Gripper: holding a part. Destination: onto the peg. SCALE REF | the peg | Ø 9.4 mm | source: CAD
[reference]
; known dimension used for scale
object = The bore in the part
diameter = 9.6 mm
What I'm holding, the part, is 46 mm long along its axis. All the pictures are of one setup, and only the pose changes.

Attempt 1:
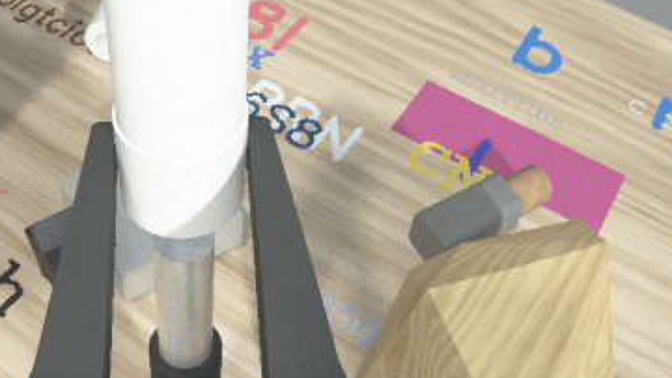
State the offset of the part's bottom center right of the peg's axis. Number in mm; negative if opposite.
0
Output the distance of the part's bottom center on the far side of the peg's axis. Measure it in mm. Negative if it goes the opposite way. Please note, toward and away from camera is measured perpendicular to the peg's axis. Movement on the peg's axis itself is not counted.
0
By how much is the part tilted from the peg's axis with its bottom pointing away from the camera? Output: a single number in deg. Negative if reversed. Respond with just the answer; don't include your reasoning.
0.0

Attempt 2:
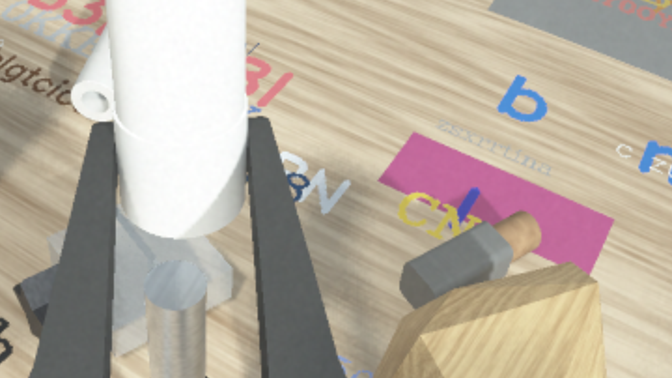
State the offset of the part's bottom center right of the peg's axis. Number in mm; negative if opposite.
1
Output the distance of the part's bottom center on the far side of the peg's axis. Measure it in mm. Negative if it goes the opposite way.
3
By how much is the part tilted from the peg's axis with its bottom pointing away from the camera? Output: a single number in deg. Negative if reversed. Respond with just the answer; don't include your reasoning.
-4.3

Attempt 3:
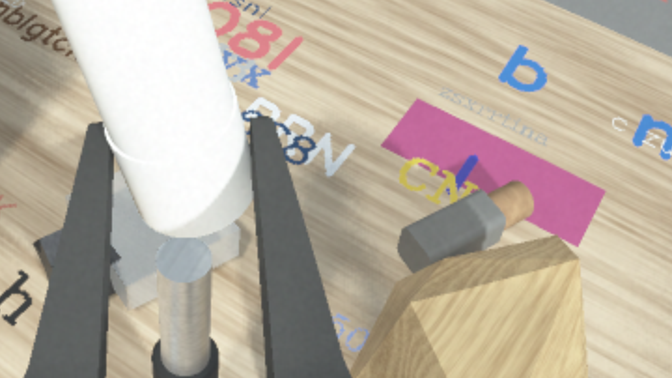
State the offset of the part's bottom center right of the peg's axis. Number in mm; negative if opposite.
2
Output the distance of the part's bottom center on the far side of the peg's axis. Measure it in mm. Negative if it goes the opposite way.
-6

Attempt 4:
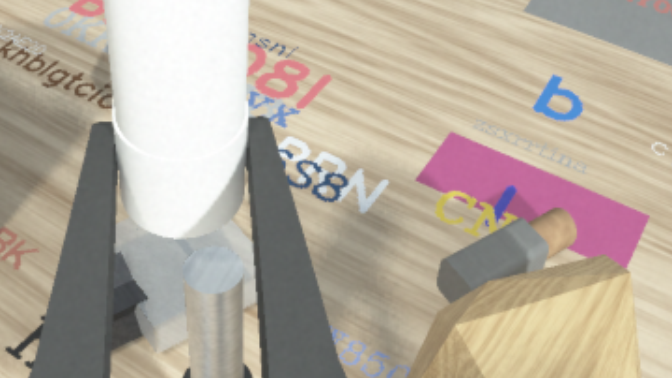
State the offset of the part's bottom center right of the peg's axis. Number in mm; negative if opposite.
-4
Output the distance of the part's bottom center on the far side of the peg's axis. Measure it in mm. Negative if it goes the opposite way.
0
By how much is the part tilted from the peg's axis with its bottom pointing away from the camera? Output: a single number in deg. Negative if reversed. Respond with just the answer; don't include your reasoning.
4.9

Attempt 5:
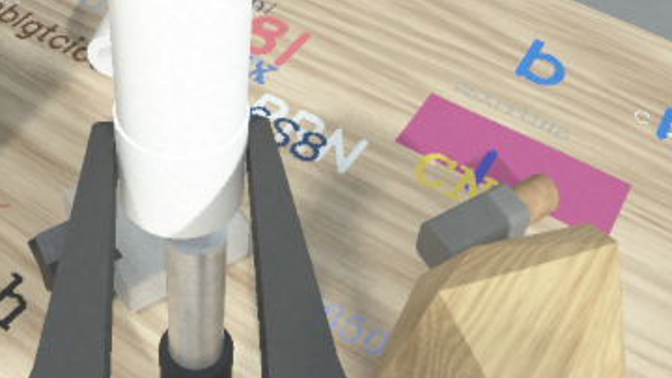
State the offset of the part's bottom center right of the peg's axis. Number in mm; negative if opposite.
-2
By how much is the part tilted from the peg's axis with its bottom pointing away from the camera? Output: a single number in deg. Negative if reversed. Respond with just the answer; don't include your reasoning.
0.9

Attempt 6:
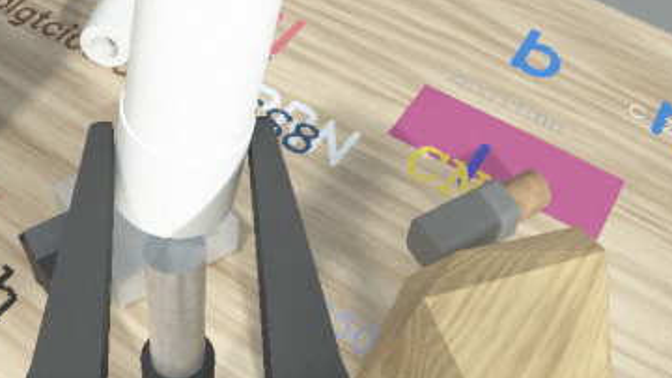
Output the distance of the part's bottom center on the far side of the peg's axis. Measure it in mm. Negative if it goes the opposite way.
2
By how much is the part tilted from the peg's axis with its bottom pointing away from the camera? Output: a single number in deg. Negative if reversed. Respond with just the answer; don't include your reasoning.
0.2

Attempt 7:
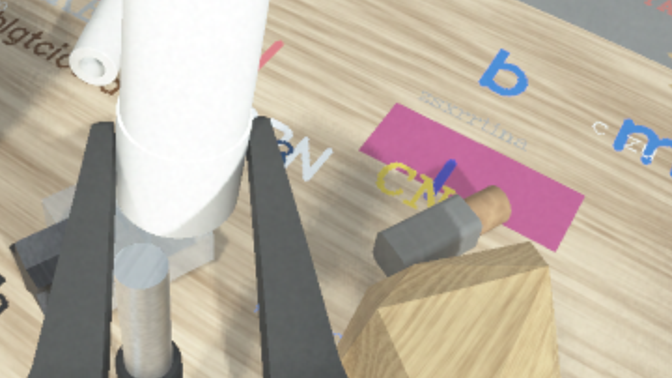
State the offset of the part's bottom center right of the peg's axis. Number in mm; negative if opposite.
6
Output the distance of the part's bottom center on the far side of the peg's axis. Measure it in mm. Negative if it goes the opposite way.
-6
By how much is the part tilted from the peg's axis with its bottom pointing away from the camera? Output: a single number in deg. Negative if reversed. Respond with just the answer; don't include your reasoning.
1.0

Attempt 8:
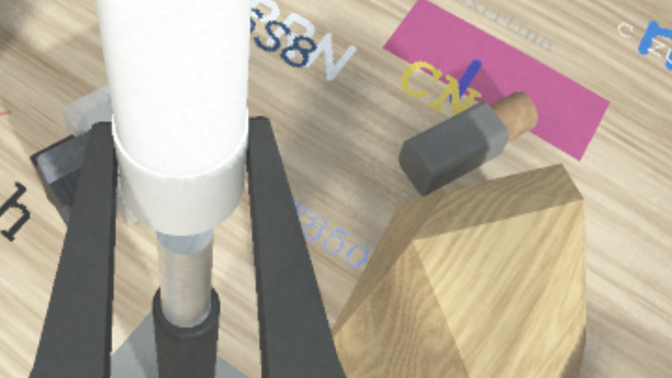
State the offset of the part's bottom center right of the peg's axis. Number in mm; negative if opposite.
0
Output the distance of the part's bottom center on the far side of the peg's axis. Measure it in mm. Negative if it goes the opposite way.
-3
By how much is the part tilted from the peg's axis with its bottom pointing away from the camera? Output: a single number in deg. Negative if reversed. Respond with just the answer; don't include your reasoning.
0.0
